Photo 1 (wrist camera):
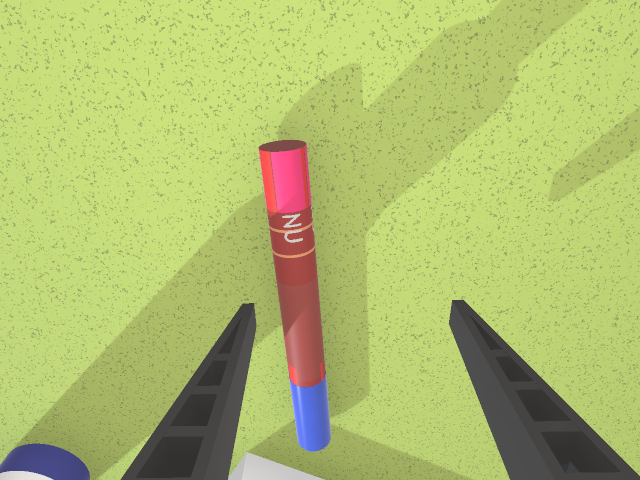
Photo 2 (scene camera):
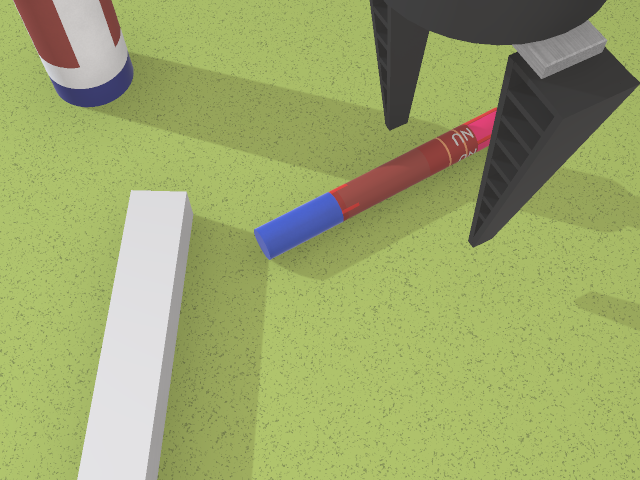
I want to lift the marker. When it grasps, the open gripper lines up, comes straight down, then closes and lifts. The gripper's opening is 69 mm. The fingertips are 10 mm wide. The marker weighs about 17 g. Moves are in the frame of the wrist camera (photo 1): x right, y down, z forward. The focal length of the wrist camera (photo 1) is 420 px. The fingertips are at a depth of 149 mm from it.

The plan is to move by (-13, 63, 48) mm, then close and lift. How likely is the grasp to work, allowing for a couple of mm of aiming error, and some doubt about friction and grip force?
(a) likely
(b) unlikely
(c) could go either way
c

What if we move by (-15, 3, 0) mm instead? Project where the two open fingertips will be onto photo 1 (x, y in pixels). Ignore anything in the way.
(214, 323) and (409, 320)

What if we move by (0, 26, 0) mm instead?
(255, 387) and (450, 384)

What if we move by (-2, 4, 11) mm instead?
(255, 319) and (436, 316)

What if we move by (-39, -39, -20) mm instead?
(120, 199) and (344, 195)

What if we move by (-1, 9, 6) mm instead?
(255, 337) and (442, 334)
